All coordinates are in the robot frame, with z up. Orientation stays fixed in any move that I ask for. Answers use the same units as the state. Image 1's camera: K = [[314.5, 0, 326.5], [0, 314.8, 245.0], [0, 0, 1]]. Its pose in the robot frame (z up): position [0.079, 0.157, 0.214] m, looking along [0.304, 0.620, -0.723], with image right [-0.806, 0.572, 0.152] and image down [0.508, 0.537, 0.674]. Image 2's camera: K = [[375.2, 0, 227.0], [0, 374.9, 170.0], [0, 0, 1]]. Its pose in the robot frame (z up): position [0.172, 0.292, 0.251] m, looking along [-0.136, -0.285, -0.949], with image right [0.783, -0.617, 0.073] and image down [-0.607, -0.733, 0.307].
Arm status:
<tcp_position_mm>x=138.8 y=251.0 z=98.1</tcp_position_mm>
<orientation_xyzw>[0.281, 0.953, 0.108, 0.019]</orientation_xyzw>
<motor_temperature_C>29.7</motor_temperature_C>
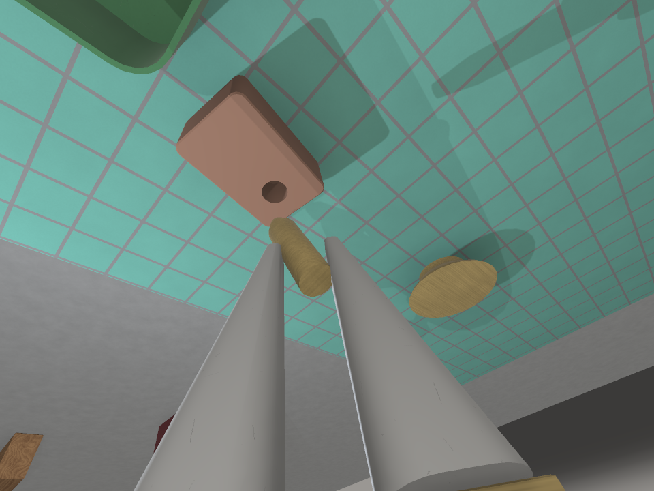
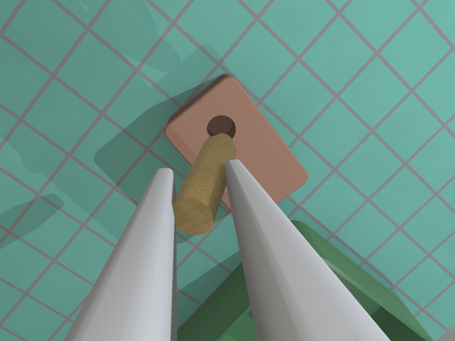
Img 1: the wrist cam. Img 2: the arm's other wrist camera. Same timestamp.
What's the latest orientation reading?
[0.281, 0.953, 0.108, 0.019]
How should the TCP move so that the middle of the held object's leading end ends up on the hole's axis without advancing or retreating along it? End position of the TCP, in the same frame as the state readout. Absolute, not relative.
x=139.0 y=249.8 z=98.1
